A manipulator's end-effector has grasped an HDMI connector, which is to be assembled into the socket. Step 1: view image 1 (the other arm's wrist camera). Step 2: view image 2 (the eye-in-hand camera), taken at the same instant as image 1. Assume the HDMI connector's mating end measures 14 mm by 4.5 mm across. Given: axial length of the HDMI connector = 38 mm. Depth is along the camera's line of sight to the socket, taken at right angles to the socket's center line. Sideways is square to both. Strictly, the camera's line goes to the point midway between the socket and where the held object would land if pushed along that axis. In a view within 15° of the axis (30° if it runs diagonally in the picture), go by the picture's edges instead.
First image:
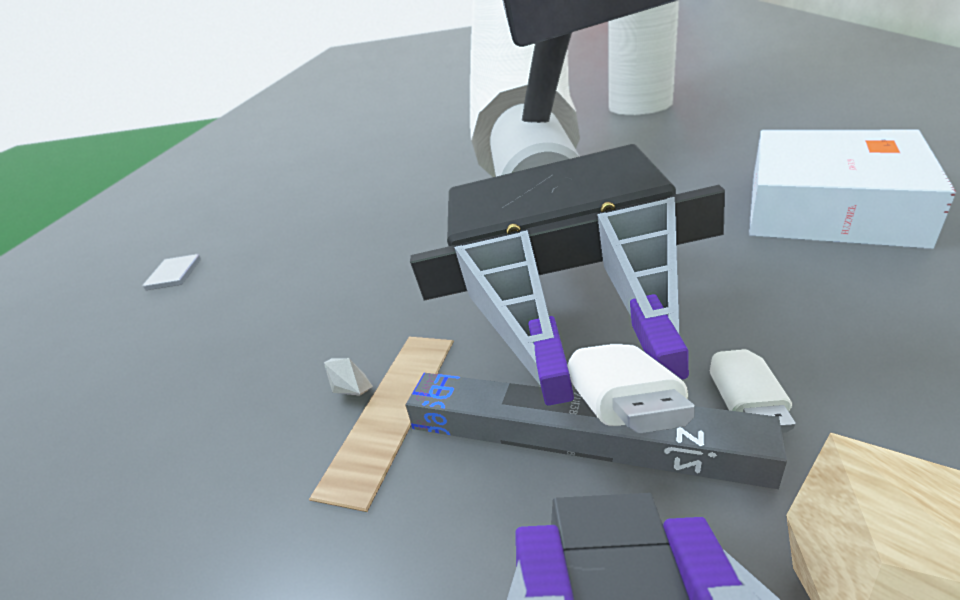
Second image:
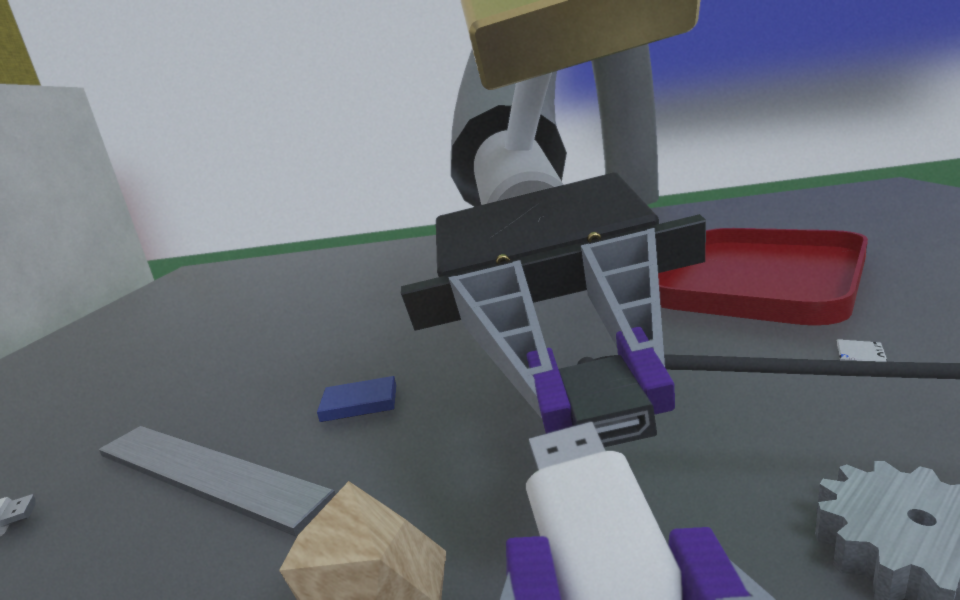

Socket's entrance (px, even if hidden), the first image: (600, 510)
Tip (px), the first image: (661, 420)
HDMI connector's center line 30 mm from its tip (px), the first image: (609, 369)
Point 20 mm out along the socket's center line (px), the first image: (579, 431)
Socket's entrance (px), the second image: (617, 428)
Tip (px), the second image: (560, 435)
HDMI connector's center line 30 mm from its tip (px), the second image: (616, 578)
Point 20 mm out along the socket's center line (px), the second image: (644, 484)
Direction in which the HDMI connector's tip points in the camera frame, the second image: [-0.20, -0.62, 0.75]
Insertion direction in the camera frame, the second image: [-0.03, -0.35, 0.94]
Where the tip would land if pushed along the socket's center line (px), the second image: (551, 405)
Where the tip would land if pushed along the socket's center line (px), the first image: (683, 470)

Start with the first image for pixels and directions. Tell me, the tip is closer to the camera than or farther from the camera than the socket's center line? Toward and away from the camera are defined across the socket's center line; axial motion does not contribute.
Closer

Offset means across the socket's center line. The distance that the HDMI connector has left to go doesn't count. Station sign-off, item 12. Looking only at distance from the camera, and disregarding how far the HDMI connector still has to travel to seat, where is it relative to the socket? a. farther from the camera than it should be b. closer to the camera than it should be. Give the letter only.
b

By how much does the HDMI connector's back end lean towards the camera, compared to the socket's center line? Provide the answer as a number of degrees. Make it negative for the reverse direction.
-18
